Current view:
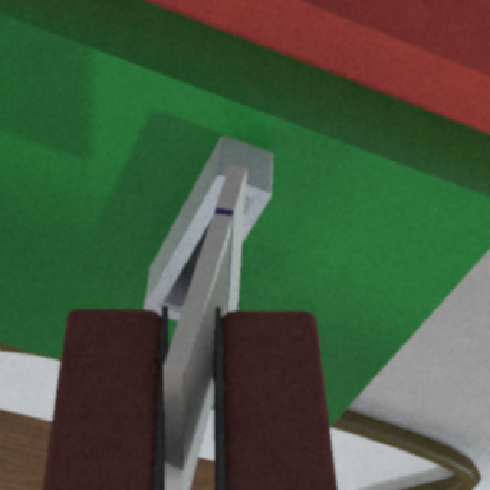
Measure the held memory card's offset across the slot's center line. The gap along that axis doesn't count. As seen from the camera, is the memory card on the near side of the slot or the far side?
near

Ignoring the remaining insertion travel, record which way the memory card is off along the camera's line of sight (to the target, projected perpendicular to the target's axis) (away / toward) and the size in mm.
Toward, 13 mm

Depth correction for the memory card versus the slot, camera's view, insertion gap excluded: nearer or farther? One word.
farther

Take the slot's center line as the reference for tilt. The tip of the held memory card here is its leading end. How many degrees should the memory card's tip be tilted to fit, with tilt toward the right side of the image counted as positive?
-7.7°

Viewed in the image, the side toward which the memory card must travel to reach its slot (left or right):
Left

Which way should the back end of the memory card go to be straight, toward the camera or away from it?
Away from the camera, by 2.5°.

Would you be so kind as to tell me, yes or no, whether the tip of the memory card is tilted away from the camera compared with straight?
Yes

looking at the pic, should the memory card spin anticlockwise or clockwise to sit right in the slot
clockwise
